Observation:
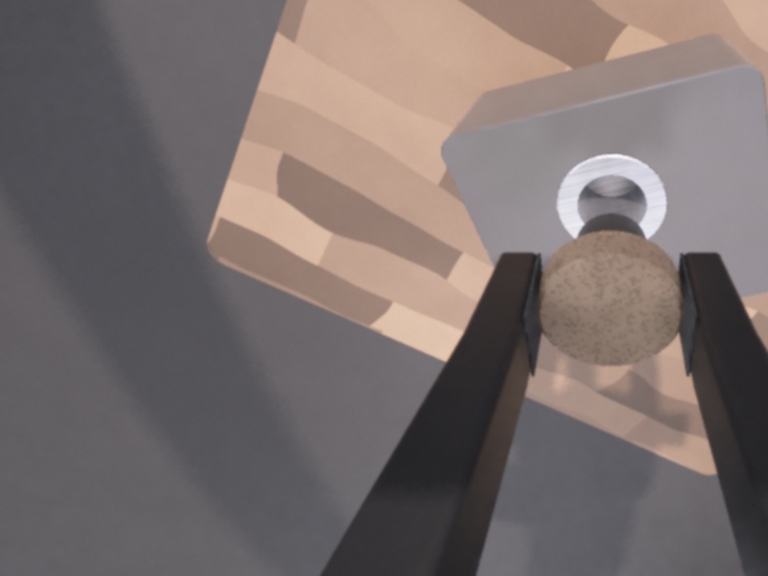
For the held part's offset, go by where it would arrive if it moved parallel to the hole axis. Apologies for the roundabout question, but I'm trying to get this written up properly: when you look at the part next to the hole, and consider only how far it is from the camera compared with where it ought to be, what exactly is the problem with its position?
It's too close to the camera

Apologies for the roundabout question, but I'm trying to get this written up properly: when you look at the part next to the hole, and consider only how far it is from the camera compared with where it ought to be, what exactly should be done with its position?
Move it farther from the camera
